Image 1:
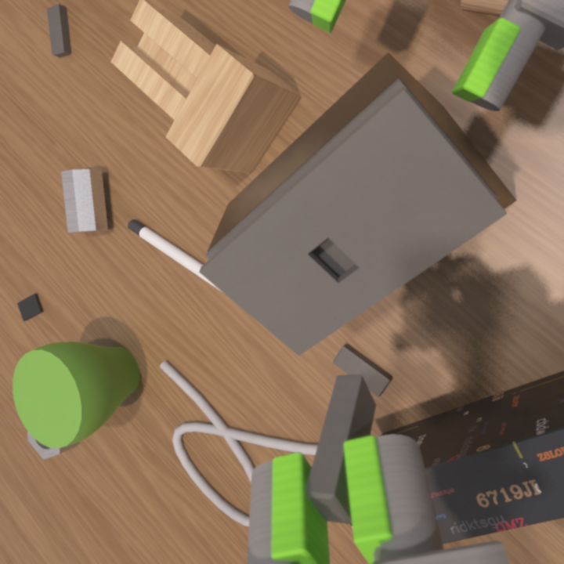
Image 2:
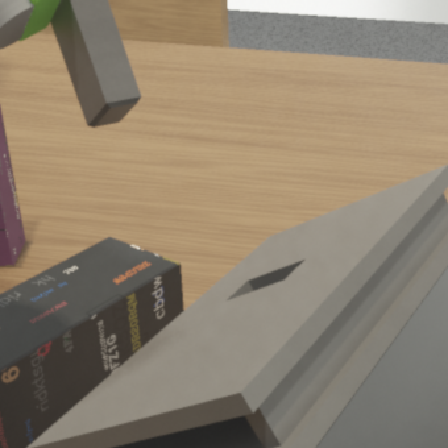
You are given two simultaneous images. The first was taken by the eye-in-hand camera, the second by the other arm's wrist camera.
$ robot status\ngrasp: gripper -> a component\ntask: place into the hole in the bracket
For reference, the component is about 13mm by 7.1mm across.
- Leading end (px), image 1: (357, 388)
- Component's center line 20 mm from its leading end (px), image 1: (341, 454)
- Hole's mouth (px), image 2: (265, 280)
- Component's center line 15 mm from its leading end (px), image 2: (88, 39)
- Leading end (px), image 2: (115, 115)
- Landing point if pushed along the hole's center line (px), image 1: (354, 304)
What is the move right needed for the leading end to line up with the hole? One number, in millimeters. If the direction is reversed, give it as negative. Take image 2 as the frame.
9.1
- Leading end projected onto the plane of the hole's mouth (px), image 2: (216, 289)
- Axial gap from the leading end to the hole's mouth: 39.0 mm
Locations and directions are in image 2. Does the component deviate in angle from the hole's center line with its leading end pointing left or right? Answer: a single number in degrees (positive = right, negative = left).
-10.7
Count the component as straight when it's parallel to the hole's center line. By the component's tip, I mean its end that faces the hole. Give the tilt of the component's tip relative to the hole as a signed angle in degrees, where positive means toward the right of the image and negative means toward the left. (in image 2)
-10.7°
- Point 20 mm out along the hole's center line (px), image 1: (332, 296)
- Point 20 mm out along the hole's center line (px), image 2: (211, 185)
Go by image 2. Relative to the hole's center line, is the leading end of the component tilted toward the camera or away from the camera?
Toward
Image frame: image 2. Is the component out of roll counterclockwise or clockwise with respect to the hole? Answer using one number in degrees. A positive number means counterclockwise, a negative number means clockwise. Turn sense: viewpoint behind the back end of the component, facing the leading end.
-23.4
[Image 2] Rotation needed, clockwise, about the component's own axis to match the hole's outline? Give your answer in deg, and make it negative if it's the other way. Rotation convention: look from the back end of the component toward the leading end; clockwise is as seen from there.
-23.4
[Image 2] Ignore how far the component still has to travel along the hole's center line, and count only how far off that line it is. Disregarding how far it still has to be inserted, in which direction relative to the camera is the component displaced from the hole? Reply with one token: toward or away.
away
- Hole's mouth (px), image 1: (333, 261)
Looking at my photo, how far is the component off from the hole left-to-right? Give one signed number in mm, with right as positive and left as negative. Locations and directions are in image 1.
+6.7 mm
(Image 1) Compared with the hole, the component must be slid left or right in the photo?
Left
